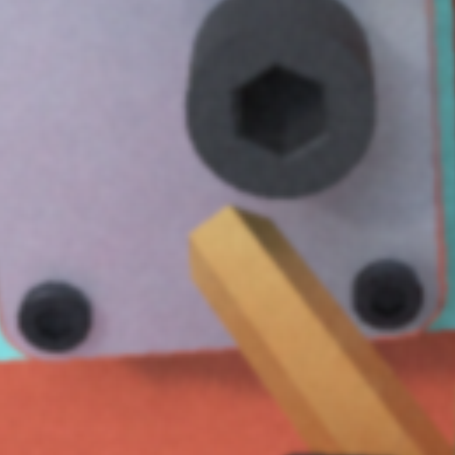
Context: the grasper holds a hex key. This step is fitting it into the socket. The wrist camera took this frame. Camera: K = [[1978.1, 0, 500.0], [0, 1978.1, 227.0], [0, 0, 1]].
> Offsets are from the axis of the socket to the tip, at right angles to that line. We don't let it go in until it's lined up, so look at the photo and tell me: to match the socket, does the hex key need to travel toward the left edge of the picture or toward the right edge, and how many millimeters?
Toward the right edge, 3.7 mm
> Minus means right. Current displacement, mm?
3.7 mm
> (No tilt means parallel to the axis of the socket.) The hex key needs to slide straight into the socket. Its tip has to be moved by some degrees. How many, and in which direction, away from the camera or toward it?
2 degrees, away from the camera.
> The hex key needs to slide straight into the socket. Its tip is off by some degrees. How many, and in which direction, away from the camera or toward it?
2 degrees, toward the camera.
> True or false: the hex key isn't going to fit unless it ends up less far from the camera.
True
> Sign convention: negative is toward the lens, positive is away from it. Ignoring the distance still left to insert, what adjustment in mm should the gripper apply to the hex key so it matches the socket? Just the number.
-8.6
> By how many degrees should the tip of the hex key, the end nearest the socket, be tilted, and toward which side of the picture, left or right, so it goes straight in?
22° to the right
